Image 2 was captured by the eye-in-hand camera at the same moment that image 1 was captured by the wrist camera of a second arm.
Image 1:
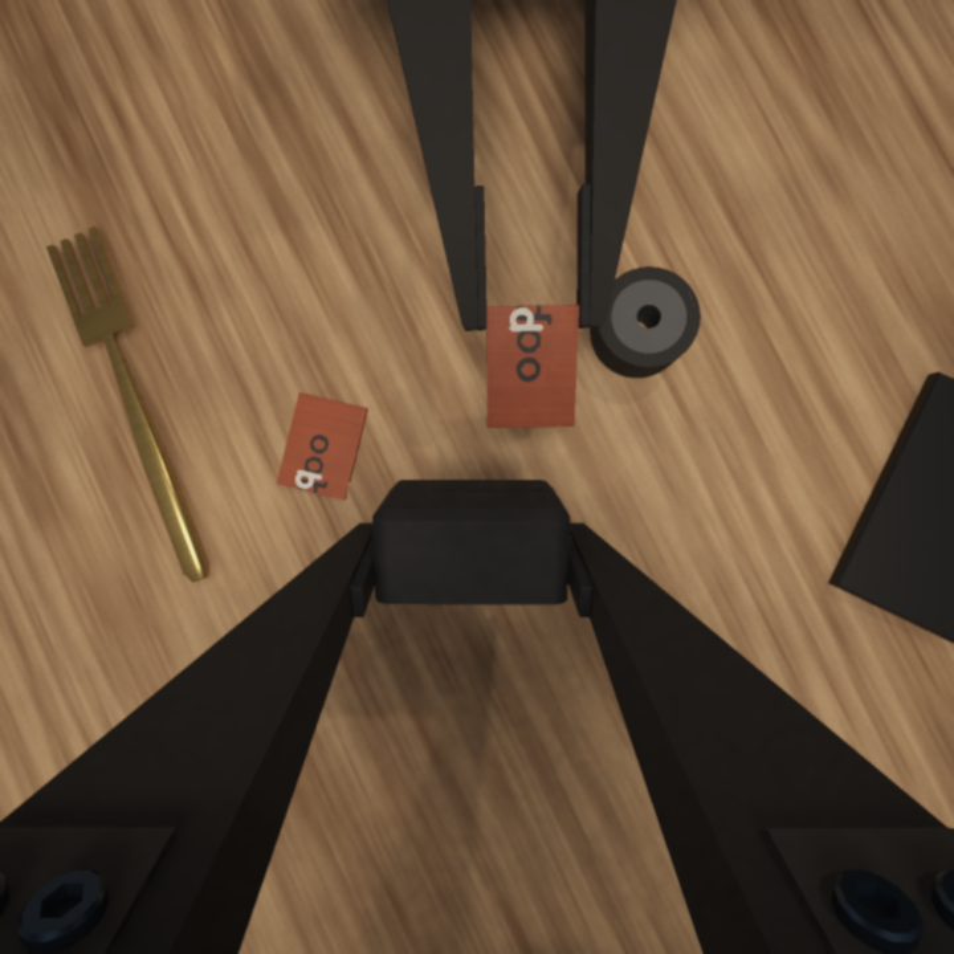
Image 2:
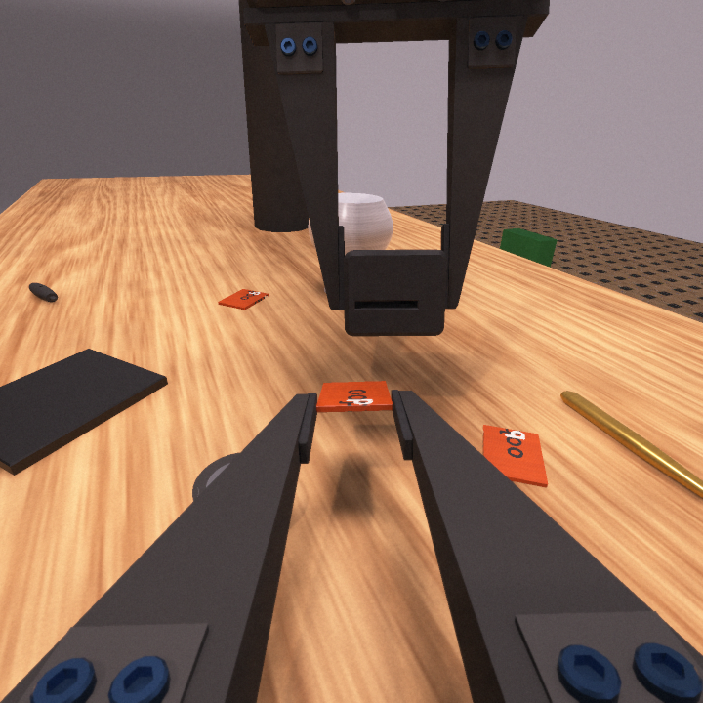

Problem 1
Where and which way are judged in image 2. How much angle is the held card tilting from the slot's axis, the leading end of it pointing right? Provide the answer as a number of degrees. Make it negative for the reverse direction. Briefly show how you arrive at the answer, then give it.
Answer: Leading end at [354, 384]
30 mm back along its center line: [354, 406]
If it were straight, that would be at [353, 413]
The difference has a component of 1.2 px right
At about 3.13 px/mm, that's 1.2 / 3.13 = 0.4 mm
Its rear end leans asin(0.4 / 30) = 1° that way, so its leading end points left
Answer: -1

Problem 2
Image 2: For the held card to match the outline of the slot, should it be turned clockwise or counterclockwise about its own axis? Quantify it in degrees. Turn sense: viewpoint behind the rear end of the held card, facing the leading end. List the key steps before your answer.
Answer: Across its leading end, its midline runs from [323, 385] to [385, 383]
Matched to the slot, that would run from [323, 384] to [385, 384]
So it's rolled about 1° counterclockwise
Answer: clockwise, 1 degree

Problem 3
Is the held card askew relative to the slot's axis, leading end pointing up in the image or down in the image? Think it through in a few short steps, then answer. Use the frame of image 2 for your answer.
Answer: Leading end at [354, 384]
30 mm back along its center line: [354, 406]
If it were straight, that would be at [353, 413]
The difference has a component of 7.1 px up in the image
At about 2.93 px/mm, that's 7.1 / 2.93 = 2.4 mm
Its rear end leans asin(2.4 / 30) = 5° that way, so its leading end points down in the image
Answer: down

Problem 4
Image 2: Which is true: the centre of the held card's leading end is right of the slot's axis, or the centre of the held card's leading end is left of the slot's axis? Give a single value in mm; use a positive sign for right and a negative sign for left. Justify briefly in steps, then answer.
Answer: Leading end at [354, 384], slot at [386, 304]
Gap along the axis ≈ 11.2 mm
Pushed straight in, it lands at [354, 375]
Its miss has a component of 30.4 px left
Scale that way ≈ 2.48 px/mm
Offset = 30.4 / 2.48 = 12.3 mm
Answer: -12.3

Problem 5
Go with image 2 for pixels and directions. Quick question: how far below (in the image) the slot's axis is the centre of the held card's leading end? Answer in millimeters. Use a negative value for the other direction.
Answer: 29.4

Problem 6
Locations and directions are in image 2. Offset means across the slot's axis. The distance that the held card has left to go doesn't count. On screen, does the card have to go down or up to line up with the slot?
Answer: Up
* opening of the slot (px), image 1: [486, 489]
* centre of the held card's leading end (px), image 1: [530, 426]
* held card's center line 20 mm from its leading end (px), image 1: [531, 352]
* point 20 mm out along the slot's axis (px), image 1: [487, 402]
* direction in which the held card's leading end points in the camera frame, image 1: [0.01, 0.96, 0.29]
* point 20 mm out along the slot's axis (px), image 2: [389, 312]
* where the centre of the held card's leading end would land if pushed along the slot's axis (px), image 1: [529, 466]
